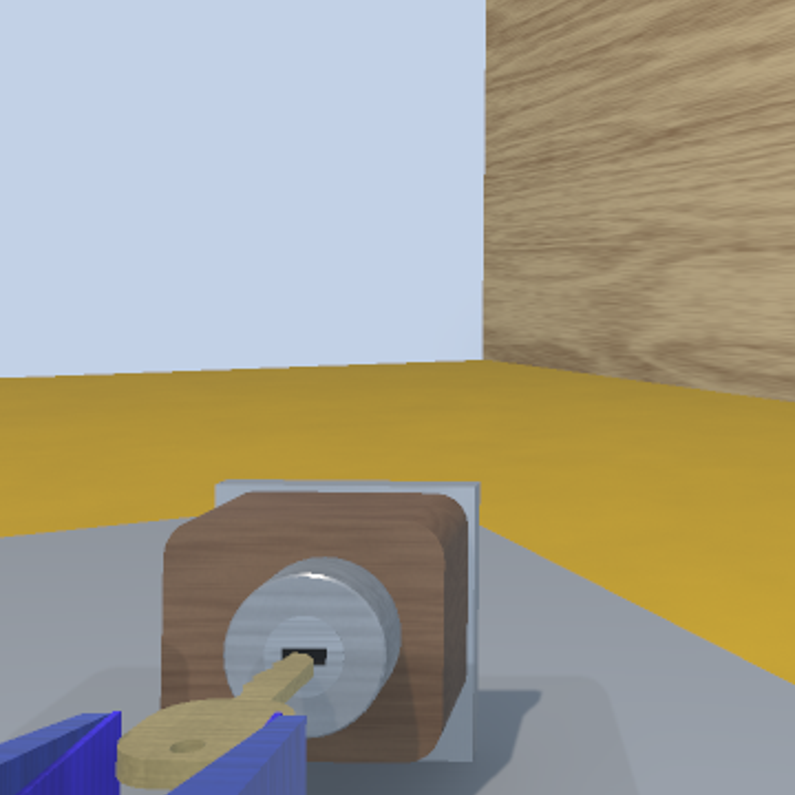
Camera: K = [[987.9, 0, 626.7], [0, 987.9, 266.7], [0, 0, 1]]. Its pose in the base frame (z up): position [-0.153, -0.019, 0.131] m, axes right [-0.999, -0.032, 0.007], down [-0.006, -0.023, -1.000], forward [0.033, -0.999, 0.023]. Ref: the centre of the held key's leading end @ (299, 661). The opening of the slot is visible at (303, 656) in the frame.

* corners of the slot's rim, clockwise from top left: (281, 647), (326, 648), (326, 665), (281, 665)
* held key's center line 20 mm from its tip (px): (243, 710)
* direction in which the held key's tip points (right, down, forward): [0.04, 0.06, 1.00]
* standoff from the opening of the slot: 1.9 mm
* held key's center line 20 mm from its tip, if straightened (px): (247, 716)
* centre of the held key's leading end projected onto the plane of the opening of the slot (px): (303, 656)
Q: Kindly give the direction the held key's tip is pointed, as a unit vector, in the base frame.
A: [-0.01, -1.00, -0.04]
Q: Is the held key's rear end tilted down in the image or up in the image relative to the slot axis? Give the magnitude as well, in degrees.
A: 2.4° up
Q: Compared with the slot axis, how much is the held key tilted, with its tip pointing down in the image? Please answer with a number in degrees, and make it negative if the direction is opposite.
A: 2.4
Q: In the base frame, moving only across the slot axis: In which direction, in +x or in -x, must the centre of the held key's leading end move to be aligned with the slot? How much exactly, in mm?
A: 0.1 mm -x
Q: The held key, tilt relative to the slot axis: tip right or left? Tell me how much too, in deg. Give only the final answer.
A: 1.5° right
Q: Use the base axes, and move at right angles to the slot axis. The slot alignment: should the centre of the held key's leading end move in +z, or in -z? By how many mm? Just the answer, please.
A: 0.0 mm
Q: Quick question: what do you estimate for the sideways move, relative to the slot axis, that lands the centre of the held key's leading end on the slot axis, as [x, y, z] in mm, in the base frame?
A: [-0.1, 0.0, 0.0]
